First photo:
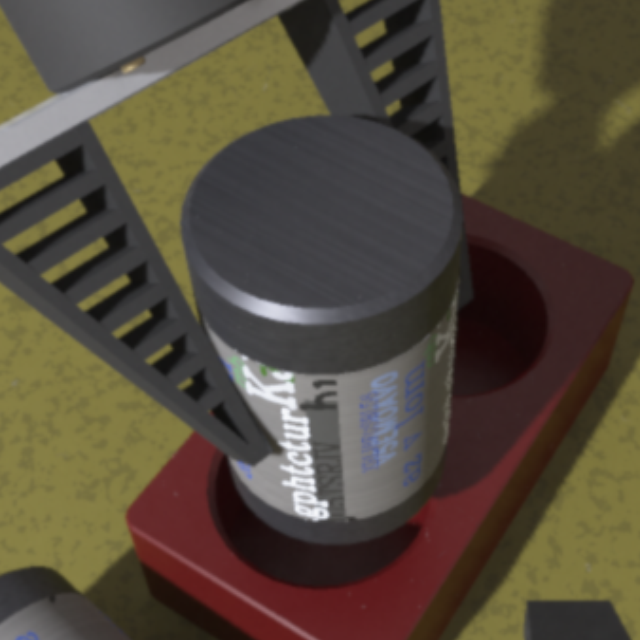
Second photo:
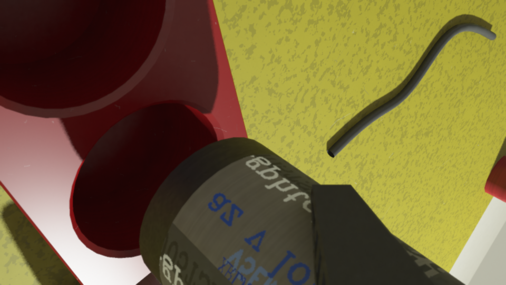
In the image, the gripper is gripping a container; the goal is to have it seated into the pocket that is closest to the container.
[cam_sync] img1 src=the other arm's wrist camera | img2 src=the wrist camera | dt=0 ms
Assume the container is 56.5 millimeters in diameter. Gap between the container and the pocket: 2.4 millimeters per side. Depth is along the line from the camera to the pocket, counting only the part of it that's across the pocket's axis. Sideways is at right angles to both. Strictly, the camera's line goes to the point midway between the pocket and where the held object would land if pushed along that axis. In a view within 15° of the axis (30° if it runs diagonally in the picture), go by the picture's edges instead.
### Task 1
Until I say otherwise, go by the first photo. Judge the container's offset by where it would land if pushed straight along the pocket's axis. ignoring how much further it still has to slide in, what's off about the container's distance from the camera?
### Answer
it's too close
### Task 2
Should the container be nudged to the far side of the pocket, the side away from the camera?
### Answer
Yes
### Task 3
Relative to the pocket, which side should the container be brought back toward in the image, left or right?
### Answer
Left
